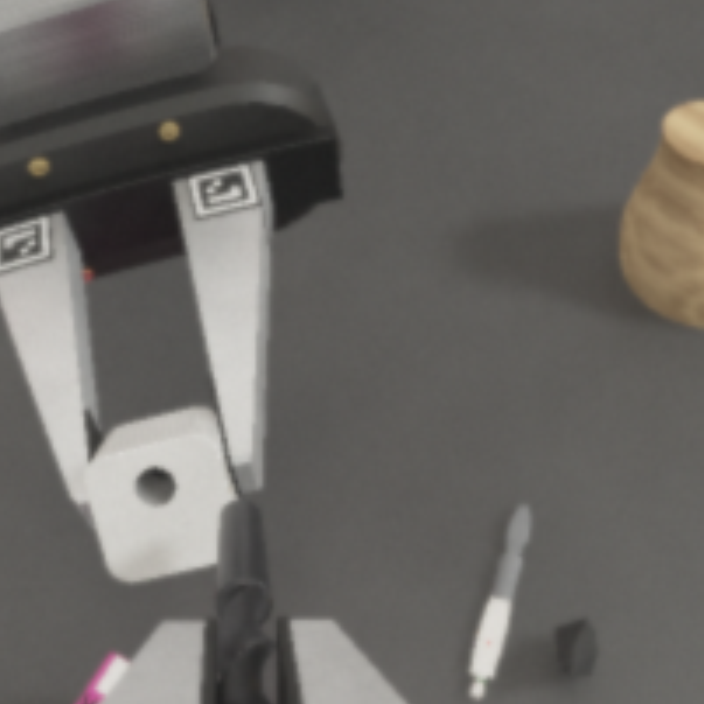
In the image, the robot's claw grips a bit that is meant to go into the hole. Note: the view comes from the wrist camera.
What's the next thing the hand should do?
Shift the bit 16 mm left and 2 mm up in the image. Then push it straight in.
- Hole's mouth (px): (155, 486)
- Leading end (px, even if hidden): (240, 519)
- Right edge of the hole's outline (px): (176, 486)
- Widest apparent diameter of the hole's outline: 42 px
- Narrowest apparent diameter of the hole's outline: 40 px
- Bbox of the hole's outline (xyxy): [134, 466, 176, 507]
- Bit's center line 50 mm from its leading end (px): (244, 624)

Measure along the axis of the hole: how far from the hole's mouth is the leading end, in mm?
Hard to tell when looking along the axis: probably 1 to 21 mm. A side view would settle it.
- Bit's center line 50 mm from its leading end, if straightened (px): (244, 624)
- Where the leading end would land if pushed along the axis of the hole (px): (239, 497)
